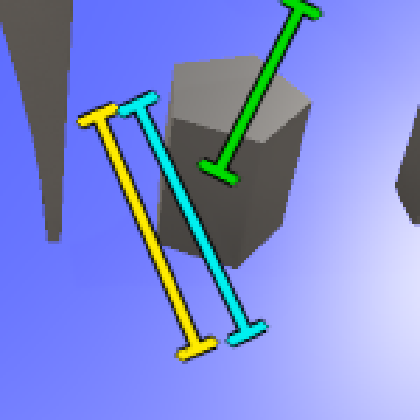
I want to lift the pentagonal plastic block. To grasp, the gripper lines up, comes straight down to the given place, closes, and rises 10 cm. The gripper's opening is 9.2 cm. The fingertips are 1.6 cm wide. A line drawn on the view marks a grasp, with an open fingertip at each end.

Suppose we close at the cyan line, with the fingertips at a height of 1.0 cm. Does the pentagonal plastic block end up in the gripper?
Yes.
